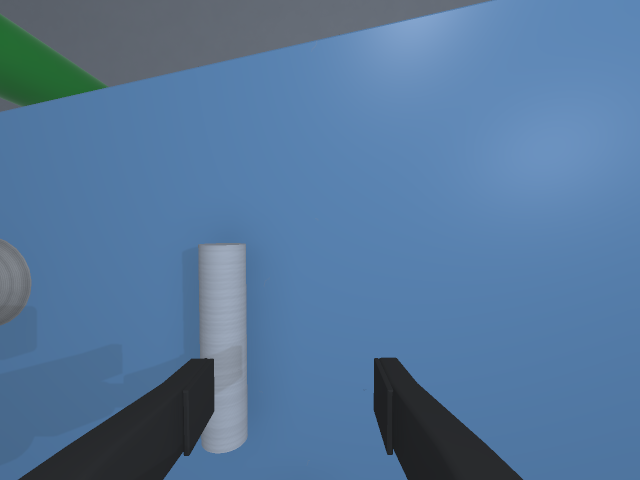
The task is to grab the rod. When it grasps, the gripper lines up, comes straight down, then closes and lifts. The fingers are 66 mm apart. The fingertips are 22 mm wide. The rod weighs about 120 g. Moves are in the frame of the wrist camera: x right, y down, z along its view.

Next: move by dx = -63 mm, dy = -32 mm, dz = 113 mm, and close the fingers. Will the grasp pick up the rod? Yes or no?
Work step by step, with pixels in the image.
Open fingertips: (179, 276) and (266, 276)
Their height above the table: 15 mm
Way in: clear.
The fingers overlap it by 19 mm from their tips.
Width at the pads: 34 mm
Once gripped, the pads press on it head-on.
Weight: about 120 g
Center of mass: (223, 342), 50 mm horizontally from the middle of where it's gripped
The pads can hold that.
Answer: Yes
